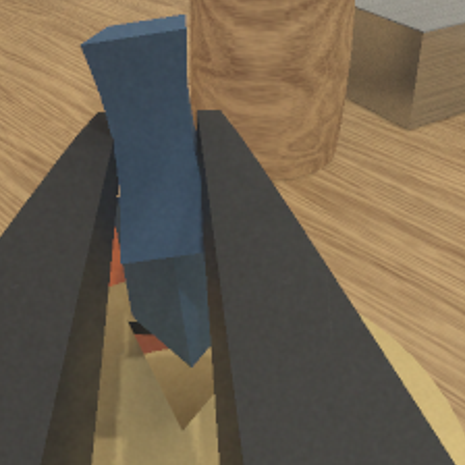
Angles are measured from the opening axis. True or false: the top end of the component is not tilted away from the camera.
False

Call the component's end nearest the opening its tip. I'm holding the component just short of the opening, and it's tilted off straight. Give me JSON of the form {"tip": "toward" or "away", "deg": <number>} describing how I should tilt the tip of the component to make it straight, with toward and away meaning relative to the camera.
{"tip": "away", "deg": 14}

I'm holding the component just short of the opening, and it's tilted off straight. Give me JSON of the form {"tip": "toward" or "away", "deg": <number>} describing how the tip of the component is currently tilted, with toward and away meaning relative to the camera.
{"tip": "toward", "deg": 14}

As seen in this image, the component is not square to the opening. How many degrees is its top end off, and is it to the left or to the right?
8 degrees, to the left

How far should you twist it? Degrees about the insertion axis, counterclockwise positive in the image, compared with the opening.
-8

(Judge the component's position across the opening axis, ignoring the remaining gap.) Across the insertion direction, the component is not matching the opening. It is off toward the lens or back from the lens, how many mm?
Back from the lens, 2.4 mm.

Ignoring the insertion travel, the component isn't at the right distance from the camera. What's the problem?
It's too far from the camera.
